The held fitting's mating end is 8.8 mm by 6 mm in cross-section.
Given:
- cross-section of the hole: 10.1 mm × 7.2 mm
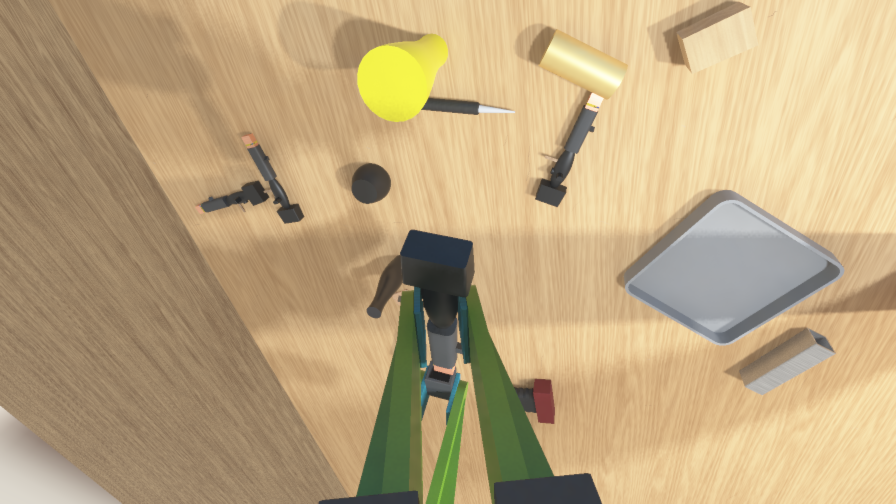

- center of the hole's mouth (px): (440, 372)
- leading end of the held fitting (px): (445, 367)
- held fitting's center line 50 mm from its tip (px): (441, 315)
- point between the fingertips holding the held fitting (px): (440, 303)
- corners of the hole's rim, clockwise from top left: (432, 363), (452, 368), (448, 382), (428, 377)
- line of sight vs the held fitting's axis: 21.6°
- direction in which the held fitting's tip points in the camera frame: [0.02, 0.60, 0.80]
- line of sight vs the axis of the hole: 21.0°
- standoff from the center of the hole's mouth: 6 mm
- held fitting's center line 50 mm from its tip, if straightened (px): (441, 315)
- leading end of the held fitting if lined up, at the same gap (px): (439, 368)
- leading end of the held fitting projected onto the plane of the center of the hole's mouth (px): (445, 371)
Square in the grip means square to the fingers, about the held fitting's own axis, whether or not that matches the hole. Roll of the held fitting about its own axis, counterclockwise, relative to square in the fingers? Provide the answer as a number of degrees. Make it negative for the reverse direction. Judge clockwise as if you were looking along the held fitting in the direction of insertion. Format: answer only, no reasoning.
-20.1
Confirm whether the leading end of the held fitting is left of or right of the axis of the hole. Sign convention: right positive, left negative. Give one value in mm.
3
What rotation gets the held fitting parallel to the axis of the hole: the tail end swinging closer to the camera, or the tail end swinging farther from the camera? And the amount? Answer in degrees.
farther, 0.1°
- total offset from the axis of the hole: 3 mm
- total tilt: 0.2°
